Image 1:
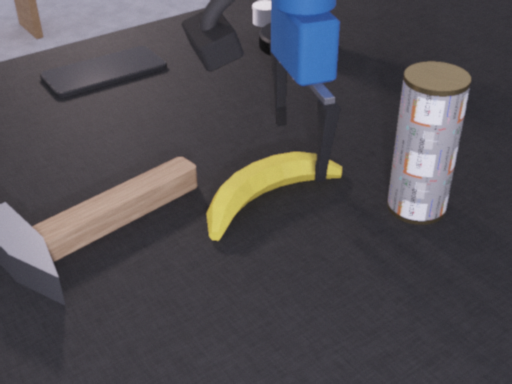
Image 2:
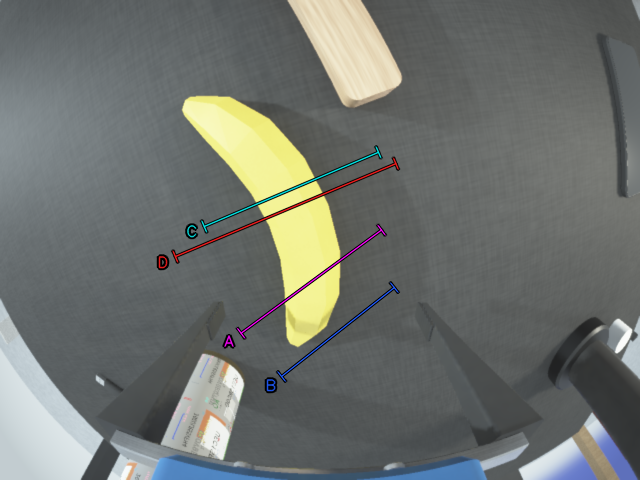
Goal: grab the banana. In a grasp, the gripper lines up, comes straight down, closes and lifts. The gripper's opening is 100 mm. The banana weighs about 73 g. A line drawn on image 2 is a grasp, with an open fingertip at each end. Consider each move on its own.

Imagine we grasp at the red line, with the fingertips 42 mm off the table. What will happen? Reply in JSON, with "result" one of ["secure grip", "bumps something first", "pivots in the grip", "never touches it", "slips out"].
{"result": "never touches it"}

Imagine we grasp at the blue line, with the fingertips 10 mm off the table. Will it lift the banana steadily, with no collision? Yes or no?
No

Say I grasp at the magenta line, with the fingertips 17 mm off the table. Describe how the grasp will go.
It slips out of the fingers as they lift.
